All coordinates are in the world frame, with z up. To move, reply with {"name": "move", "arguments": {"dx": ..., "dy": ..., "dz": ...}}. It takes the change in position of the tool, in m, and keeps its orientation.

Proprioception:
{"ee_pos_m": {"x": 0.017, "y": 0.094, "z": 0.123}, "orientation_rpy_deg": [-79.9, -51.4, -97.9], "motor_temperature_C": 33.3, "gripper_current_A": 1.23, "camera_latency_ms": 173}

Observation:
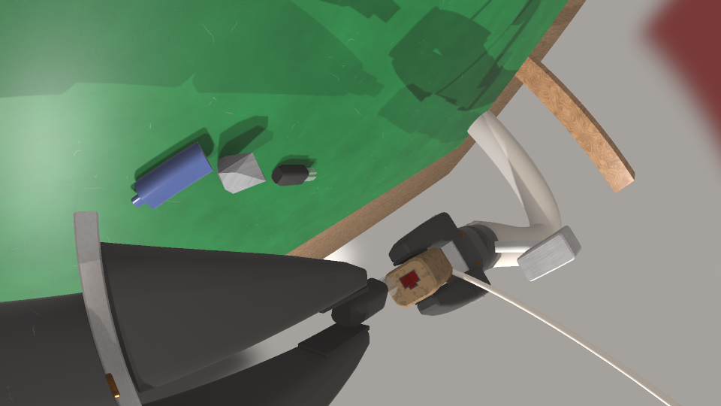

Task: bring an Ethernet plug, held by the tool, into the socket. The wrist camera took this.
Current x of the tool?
0.017
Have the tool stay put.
{"name": "move", "arguments": {"dx": 0.000, "dy": 0.000, "dz": 0.000}}
